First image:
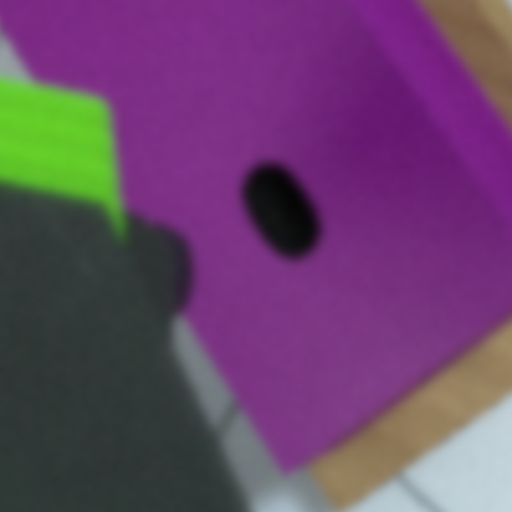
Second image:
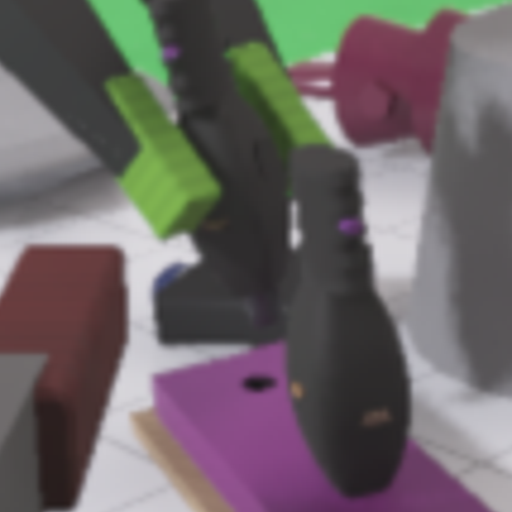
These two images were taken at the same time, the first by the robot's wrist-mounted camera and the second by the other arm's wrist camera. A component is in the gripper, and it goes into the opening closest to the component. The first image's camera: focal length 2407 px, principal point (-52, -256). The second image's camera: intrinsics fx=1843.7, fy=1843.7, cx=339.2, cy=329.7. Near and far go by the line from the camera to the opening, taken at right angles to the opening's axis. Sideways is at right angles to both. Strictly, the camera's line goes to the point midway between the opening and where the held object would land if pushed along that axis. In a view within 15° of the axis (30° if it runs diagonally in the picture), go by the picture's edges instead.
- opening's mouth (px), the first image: (280, 210)
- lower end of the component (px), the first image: (166, 266)
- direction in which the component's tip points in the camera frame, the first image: [0.53, -0.07, 0.84]
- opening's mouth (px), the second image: (258, 383)
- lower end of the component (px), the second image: (269, 320)
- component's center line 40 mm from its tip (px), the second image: (187, 30)
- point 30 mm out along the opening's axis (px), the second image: (231, 170)
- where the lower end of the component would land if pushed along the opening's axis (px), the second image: (276, 378)
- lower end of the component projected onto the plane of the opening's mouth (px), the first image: (252, 232)
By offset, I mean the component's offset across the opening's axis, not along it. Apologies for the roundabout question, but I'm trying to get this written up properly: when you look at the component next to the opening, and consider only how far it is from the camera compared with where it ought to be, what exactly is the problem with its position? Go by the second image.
It's too far from the camera
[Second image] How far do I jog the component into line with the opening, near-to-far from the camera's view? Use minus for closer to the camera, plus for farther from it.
-0.7 mm
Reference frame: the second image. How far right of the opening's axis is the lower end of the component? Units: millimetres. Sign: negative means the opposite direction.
2.5
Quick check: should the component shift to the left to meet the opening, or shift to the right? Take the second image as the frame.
It should shift to the left.
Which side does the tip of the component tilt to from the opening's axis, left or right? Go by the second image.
right
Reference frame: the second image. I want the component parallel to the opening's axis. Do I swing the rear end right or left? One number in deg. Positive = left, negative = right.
-8
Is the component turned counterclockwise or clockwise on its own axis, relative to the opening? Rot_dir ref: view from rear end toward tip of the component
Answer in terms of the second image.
clockwise
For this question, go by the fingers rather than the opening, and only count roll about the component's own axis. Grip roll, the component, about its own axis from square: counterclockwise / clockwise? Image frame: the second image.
counterclockwise
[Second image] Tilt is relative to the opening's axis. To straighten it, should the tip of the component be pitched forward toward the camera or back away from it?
The tip should be pitched back away from the camera.
